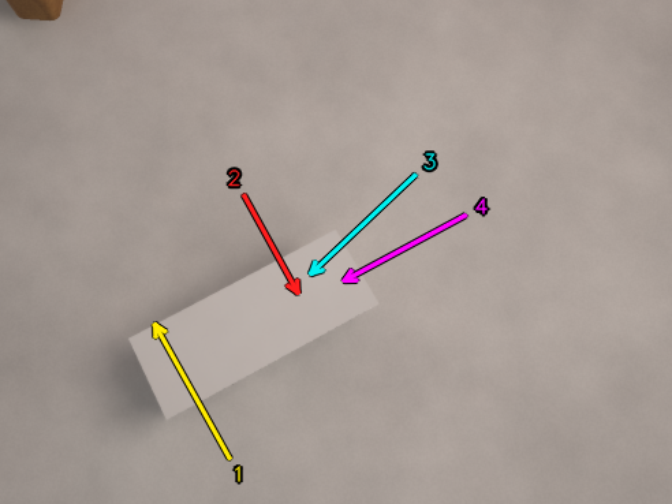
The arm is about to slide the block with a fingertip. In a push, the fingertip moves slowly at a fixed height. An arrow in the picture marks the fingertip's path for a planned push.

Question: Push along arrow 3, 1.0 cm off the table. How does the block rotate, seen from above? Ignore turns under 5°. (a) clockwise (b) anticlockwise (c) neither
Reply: c
